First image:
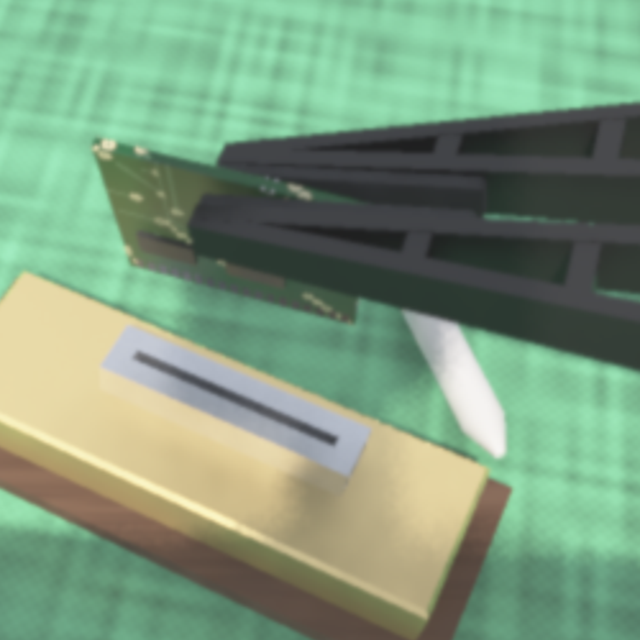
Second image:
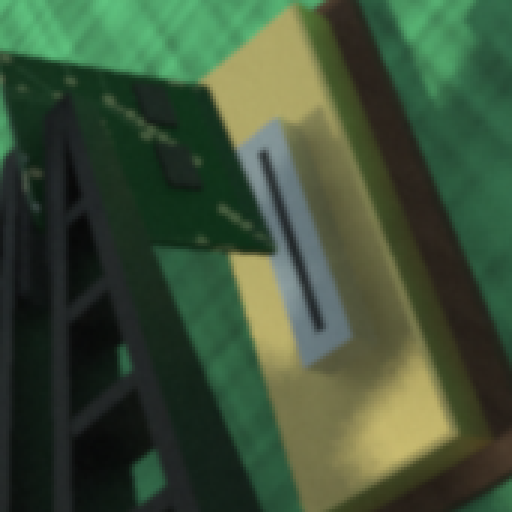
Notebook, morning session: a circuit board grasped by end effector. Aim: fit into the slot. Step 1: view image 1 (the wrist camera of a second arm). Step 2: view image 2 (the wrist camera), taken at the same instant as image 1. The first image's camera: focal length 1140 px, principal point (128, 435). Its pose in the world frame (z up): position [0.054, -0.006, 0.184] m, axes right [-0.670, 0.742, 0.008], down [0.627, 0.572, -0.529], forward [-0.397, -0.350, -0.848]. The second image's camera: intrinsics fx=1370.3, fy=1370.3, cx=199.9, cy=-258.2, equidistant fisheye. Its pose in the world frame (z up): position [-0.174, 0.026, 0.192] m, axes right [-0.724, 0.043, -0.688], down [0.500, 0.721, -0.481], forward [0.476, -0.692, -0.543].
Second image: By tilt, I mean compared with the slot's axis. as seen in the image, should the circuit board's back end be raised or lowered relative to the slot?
it should be raised.

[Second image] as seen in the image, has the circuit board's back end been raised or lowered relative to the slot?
it's been lowered.

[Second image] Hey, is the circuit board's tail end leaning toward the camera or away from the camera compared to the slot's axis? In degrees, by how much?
12° away

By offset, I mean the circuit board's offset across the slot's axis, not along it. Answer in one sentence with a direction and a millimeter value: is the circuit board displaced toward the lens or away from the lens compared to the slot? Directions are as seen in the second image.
It is displaced 1.8 mm toward the lens.

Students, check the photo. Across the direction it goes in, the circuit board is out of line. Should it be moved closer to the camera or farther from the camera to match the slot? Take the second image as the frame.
Farther

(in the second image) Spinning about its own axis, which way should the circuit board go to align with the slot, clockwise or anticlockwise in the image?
It should go clockwise.

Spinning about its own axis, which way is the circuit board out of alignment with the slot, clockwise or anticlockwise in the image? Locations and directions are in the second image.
It's out anticlockwise.
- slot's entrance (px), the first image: (233, 397)
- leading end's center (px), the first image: (241, 291)
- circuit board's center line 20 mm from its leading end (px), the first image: (235, 237)
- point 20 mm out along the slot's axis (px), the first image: (244, 325)
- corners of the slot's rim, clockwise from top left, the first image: (137, 349), (339, 437), (334, 447), (131, 358)
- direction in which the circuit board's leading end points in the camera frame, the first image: [0.14, 0.27, 0.95]
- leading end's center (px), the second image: (240, 166)
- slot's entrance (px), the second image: (290, 237)
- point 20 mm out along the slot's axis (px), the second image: (208, 205)
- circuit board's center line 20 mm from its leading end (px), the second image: (127, 151)
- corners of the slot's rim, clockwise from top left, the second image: (257, 153), (266, 146), (326, 328), (316, 335)
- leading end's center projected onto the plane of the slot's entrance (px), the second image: (315, 197)
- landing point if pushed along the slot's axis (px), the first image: (231, 359)

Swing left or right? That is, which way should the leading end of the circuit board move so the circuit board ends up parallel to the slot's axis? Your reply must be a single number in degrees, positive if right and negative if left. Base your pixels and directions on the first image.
-6
